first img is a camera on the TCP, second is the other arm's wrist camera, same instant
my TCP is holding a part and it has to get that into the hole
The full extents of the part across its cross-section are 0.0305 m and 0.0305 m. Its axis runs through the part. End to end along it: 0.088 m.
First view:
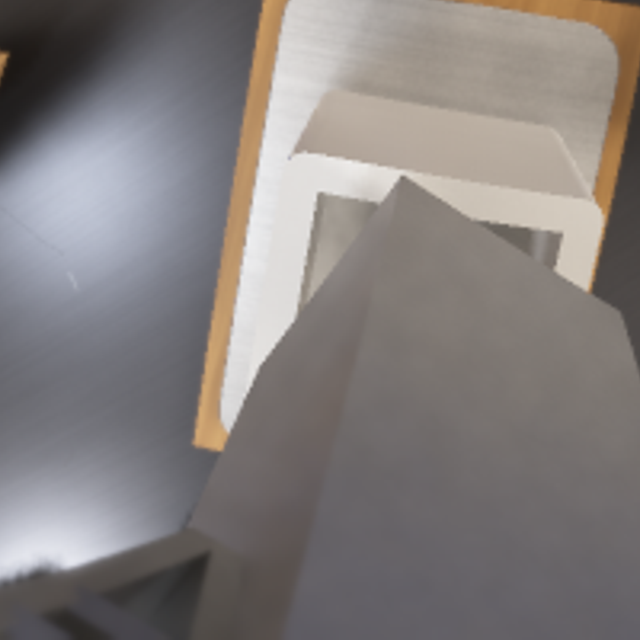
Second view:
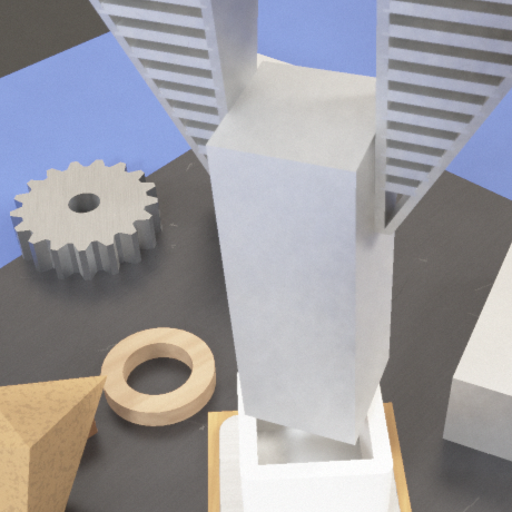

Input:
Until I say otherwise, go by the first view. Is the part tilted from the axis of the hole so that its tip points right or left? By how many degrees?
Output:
Right, 2.6°
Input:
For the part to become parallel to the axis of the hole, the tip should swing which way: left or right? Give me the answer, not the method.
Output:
Left
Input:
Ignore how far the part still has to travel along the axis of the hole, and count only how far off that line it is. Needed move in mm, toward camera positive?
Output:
-1.9 mm
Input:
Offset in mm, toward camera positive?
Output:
1.9 mm
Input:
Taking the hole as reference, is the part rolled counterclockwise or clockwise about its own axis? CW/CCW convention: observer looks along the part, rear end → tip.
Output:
Clockwise
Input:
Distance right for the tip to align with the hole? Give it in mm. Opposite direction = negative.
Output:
-2.3
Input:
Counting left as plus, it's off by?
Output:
-2.3 mm
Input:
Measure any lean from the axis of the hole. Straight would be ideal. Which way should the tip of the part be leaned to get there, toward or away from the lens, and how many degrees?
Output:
Away from the lens, 1.8°
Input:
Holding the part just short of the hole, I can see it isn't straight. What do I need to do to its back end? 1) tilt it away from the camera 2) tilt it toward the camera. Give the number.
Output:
2
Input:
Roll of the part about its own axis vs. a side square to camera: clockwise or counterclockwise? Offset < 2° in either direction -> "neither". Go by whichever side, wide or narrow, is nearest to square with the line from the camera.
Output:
Clockwise
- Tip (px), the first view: [437, 344]
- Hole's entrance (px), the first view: [418, 325]
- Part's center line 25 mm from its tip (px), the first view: [426, 453]
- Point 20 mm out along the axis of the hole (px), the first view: [416, 395]
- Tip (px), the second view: [317, 386]
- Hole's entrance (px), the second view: [311, 417]
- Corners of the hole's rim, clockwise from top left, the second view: [253, 378], [360, 372], [374, 459], [257, 465]
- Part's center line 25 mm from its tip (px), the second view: [315, 323]
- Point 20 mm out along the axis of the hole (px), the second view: [311, 368]
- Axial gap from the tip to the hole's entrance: 10.2 mm
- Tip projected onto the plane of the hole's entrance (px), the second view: [317, 410]
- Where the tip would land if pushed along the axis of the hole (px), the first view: [436, 311]
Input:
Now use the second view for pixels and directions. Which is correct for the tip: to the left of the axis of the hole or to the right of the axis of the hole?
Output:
Right
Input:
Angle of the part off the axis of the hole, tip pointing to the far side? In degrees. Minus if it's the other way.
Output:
2.4
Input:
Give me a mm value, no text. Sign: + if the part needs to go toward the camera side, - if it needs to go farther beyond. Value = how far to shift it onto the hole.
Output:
2.5
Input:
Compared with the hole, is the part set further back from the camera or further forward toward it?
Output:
Further back
